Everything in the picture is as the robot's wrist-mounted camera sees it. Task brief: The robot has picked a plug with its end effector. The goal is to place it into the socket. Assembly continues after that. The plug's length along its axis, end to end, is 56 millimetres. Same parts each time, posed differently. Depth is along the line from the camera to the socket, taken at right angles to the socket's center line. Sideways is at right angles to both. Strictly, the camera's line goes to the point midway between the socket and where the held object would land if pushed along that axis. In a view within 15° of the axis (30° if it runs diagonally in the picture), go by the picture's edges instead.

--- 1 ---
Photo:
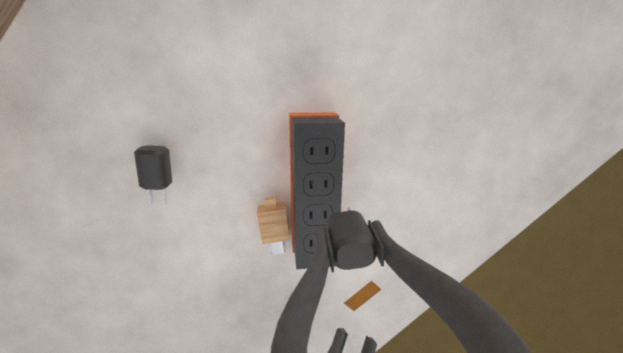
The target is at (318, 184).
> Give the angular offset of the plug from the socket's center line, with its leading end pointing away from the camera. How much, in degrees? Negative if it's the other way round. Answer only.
+2

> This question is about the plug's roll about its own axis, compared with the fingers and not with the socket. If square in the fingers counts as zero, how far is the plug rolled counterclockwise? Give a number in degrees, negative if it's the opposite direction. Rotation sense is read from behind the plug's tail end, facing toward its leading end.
+2

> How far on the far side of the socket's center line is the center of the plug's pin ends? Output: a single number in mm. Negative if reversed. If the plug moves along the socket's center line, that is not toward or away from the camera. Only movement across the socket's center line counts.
+12.9

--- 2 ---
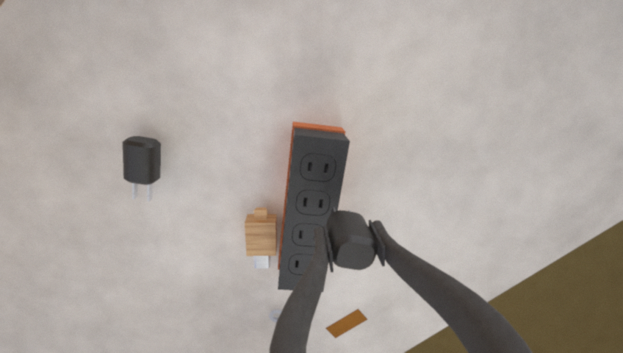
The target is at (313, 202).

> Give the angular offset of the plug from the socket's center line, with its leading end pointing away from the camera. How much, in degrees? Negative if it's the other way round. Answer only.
0

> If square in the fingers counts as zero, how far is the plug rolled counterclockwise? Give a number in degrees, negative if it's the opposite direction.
-18

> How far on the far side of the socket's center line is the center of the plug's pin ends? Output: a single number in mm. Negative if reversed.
+7.2

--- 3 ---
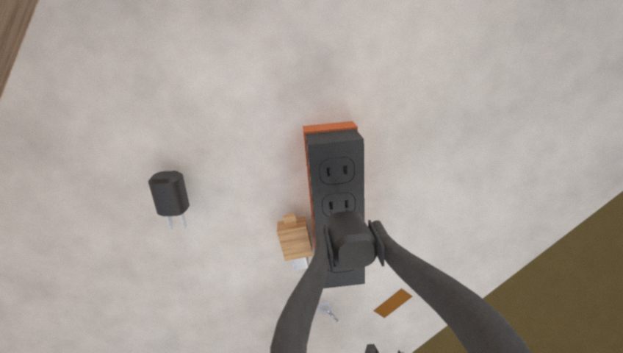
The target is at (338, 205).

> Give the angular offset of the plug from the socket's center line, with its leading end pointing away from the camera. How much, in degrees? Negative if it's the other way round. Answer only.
+5

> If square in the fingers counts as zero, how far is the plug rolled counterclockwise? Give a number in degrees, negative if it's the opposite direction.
0
